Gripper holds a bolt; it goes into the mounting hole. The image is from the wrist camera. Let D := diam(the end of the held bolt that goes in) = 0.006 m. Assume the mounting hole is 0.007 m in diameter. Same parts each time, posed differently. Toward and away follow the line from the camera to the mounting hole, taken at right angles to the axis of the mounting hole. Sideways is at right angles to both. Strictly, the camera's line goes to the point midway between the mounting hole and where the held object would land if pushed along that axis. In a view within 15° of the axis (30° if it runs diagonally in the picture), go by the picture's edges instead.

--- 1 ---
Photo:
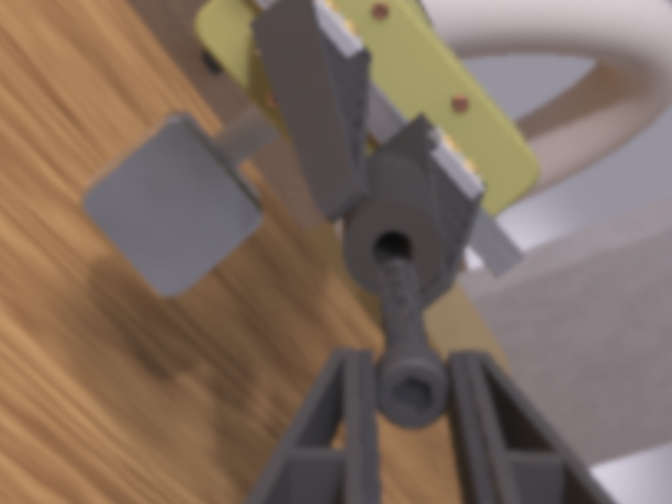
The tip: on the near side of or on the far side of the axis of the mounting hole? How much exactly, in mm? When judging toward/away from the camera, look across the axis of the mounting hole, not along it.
1.3 mm to the near side
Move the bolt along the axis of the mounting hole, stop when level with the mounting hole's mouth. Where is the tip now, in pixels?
(392, 243)

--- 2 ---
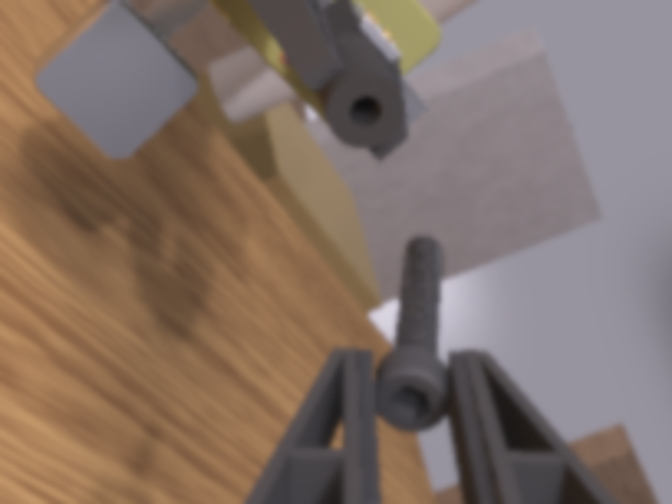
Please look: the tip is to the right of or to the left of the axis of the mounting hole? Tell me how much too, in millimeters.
1.3 mm left
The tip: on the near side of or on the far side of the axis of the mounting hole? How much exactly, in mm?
3.4 mm to the near side
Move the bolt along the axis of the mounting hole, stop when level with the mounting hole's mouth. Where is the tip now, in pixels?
(353, 100)

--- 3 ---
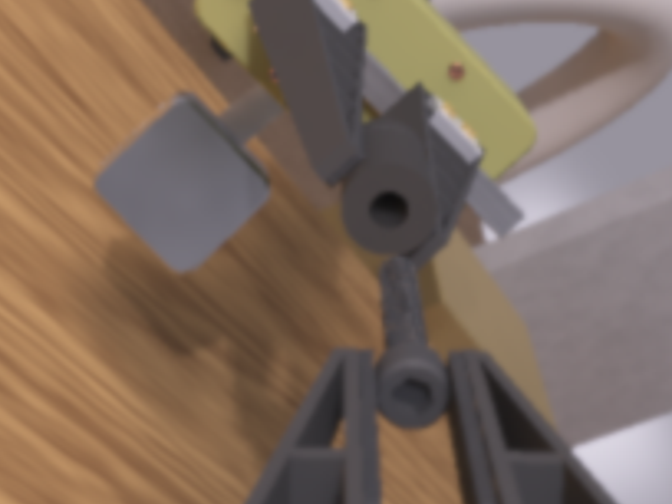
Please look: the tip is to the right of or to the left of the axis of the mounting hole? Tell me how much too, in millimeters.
0.0 mm
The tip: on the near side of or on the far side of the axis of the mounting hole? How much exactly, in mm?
1.7 mm to the far side
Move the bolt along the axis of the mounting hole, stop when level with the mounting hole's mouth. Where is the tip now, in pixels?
(390, 219)

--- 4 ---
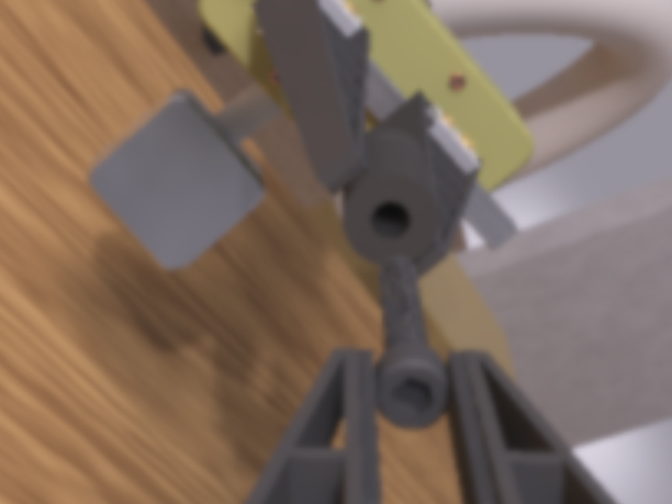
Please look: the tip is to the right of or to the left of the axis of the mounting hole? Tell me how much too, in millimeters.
0.0 mm
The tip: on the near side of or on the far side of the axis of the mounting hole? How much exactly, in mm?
0.0 mm
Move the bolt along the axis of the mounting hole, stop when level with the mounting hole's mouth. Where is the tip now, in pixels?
(390, 220)

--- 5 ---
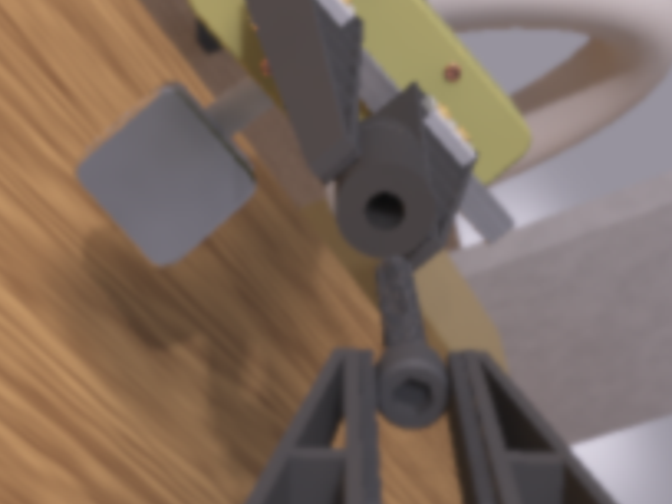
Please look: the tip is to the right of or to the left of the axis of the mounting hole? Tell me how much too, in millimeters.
0.2 mm right
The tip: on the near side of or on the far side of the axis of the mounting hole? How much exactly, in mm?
4.0 mm to the far side
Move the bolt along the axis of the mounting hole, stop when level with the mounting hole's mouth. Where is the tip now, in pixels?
(389, 233)

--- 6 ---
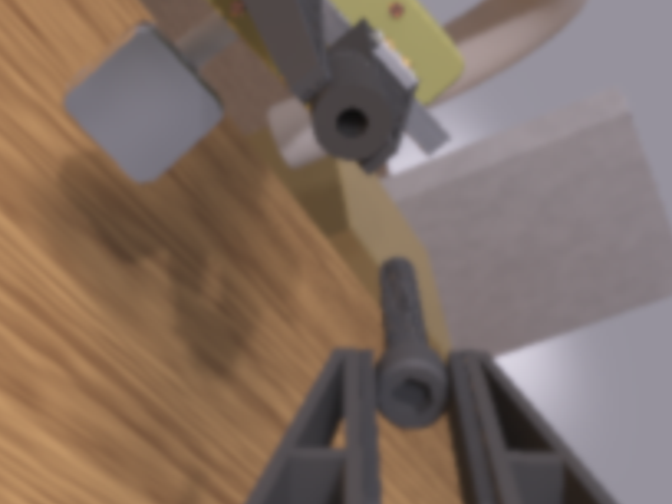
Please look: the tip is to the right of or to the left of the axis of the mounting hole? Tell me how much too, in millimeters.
1.0 mm right
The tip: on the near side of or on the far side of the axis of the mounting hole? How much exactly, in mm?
3.1 mm to the far side
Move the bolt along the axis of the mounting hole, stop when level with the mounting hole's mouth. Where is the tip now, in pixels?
(360, 135)

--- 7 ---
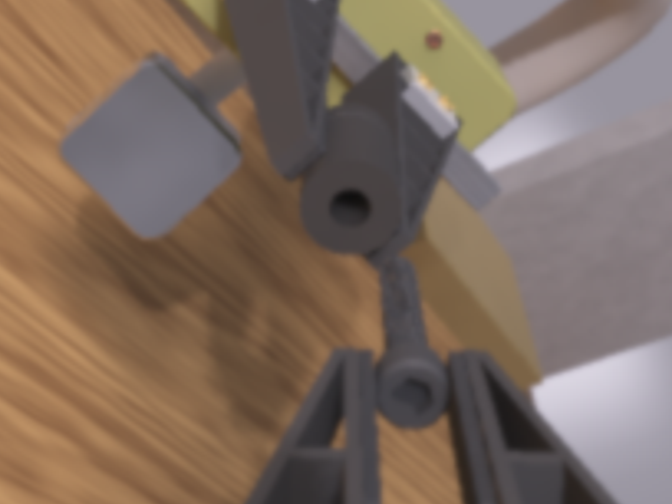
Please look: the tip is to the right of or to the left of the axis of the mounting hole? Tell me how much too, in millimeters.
6.7 mm right
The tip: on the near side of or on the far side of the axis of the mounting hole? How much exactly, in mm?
5.6 mm to the far side
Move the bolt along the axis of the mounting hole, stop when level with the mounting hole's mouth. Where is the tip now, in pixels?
(393, 236)

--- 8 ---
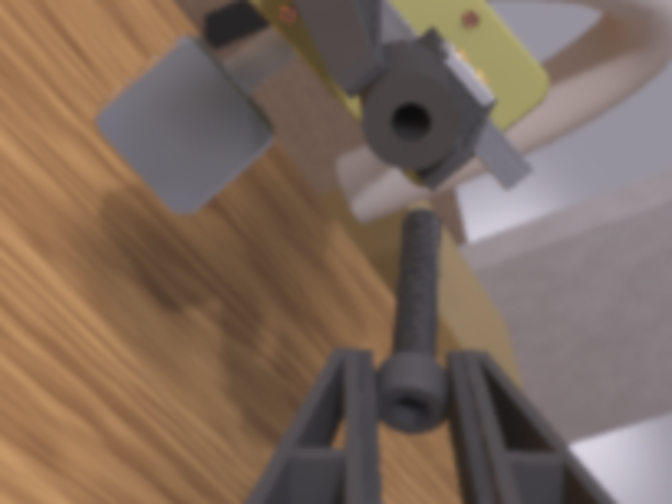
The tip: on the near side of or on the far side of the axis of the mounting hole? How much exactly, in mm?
9.1 mm to the far side
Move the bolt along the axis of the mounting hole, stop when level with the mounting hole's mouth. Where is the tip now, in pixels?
(412, 174)
